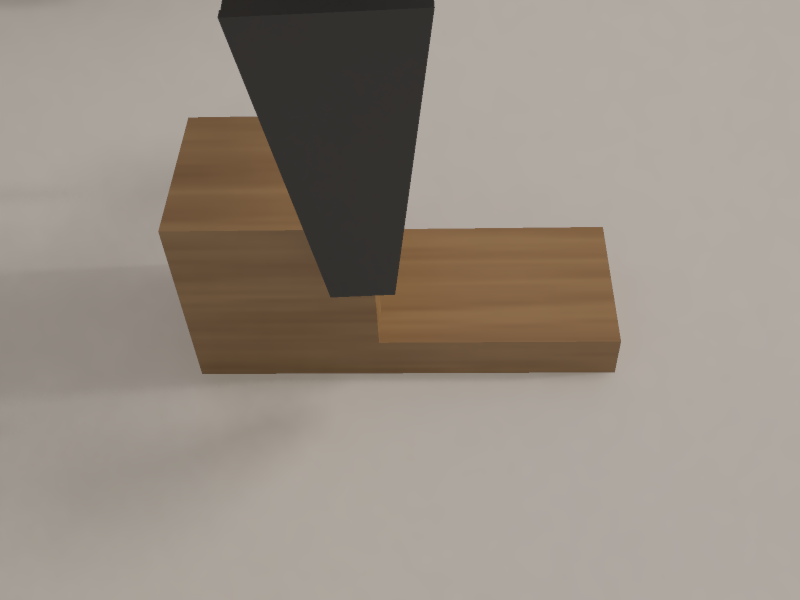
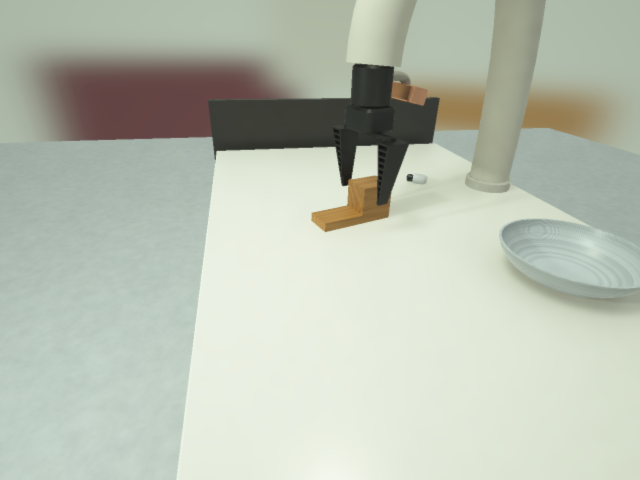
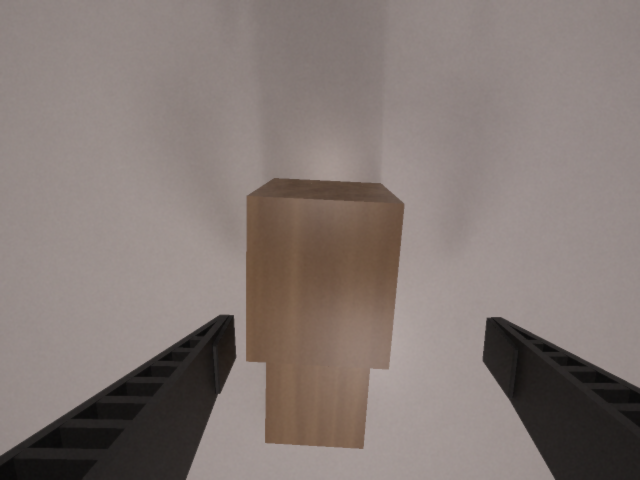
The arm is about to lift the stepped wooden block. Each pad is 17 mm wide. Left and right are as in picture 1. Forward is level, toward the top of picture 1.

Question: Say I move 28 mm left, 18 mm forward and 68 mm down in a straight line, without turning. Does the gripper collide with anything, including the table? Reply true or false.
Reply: true
